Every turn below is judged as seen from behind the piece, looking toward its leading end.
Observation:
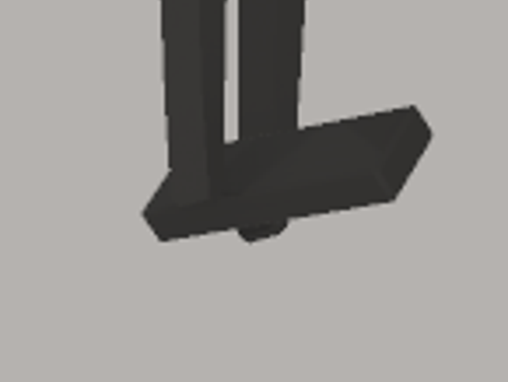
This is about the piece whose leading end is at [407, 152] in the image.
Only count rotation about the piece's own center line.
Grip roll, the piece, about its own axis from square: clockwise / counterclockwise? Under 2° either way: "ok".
counterclockwise
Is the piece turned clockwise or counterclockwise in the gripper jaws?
counterclockwise
